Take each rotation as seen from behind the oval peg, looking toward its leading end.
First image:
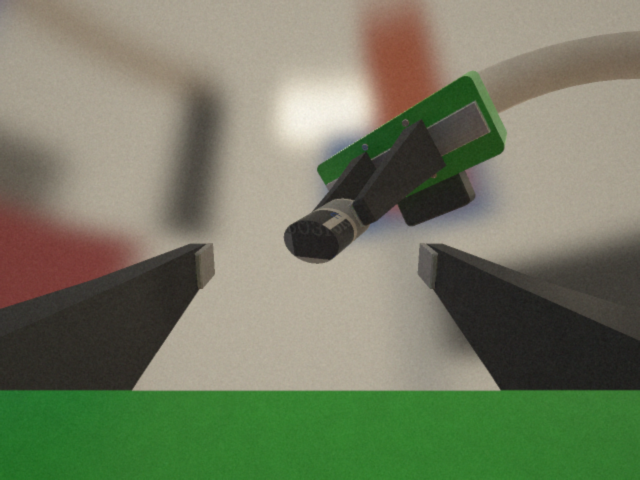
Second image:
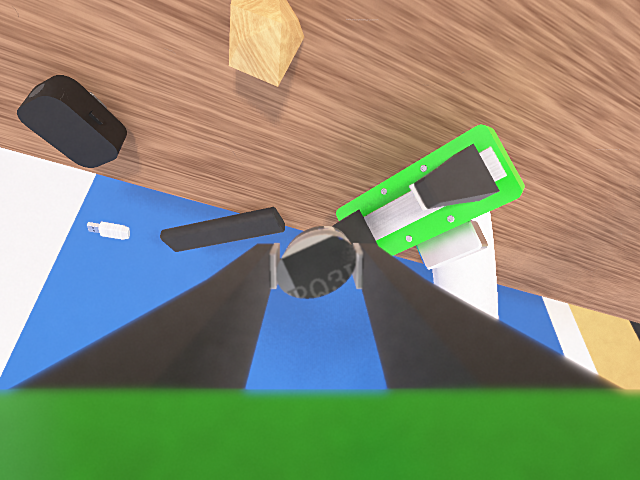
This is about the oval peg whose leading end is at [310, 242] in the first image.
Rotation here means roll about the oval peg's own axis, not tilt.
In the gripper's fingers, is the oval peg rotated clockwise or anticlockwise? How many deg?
anticlockwise, 24°
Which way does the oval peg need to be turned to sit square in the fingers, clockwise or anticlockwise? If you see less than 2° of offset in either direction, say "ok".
clockwise
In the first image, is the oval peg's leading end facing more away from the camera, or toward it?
toward
